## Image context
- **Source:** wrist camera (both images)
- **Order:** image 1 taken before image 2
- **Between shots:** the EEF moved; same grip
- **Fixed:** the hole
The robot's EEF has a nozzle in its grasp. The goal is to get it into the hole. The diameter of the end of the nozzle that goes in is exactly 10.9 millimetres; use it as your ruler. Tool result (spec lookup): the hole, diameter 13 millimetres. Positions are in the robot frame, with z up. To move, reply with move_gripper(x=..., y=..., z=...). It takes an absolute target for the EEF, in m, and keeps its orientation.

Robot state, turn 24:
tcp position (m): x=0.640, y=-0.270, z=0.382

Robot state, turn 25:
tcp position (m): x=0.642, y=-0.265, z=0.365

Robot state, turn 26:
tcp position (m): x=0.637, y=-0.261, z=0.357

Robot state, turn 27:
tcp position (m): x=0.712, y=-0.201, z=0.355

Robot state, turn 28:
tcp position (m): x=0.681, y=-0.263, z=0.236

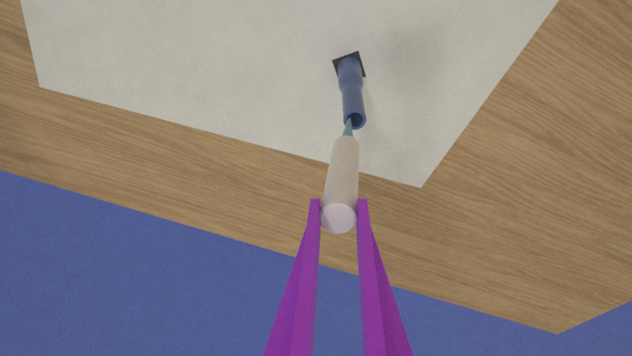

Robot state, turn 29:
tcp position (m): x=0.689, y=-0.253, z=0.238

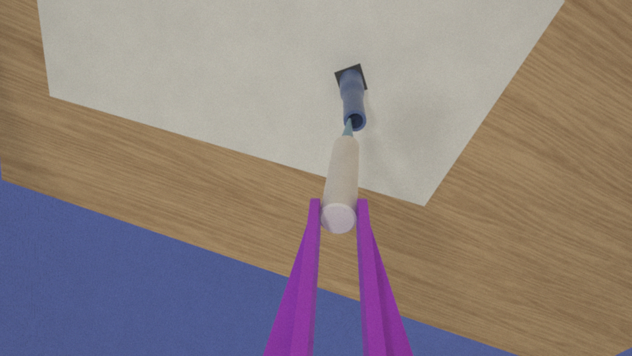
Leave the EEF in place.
move_gripper(x=0.689, y=-0.253, z=0.238)
